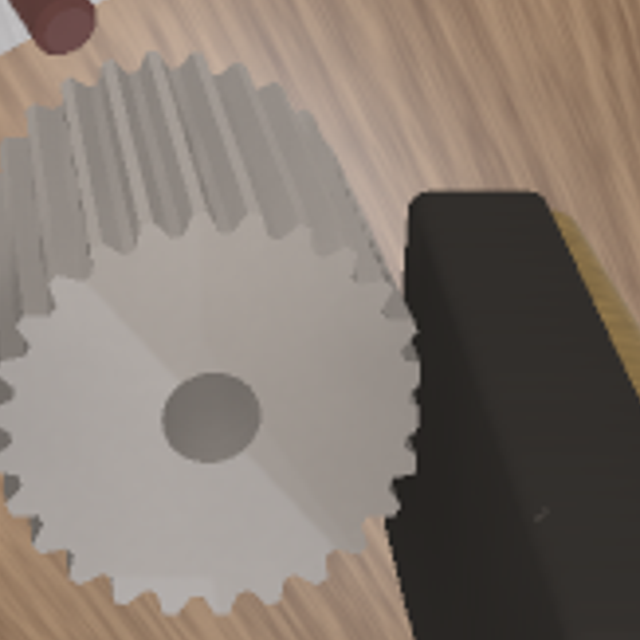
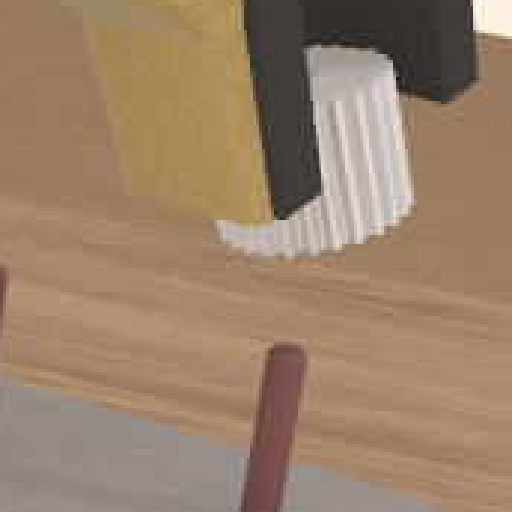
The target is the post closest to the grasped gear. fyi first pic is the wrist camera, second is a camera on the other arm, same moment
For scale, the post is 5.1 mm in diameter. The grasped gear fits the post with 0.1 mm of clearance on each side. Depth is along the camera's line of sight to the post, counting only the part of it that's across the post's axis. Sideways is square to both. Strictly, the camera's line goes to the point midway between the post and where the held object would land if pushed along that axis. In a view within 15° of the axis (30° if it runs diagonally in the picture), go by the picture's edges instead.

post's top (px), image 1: (69, 30)
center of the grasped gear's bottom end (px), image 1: (162, 225)
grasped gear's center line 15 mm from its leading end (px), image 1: (203, 385)
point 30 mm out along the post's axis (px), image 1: (273, 331)
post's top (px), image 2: (288, 349)
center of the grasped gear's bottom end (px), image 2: (316, 213)
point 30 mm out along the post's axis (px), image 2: (328, 117)
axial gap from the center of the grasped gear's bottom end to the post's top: 18.5 mm
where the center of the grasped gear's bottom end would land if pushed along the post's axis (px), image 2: (291, 356)
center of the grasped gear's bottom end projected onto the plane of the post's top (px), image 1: (51, 54)
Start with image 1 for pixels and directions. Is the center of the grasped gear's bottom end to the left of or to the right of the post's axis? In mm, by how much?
left, 2.0 mm
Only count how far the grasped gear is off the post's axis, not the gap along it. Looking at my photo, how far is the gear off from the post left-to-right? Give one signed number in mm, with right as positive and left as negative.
-2.0 mm
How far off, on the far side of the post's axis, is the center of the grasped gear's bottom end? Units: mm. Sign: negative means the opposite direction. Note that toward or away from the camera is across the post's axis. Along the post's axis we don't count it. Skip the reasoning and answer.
0.8
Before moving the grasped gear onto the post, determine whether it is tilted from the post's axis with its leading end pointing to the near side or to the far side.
far side
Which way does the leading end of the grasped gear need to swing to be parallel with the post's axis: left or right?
left
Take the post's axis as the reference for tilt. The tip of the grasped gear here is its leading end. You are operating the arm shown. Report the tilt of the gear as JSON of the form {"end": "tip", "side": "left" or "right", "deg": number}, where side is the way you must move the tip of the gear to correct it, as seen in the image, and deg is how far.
{"end": "tip", "side": "left", "deg": 11}
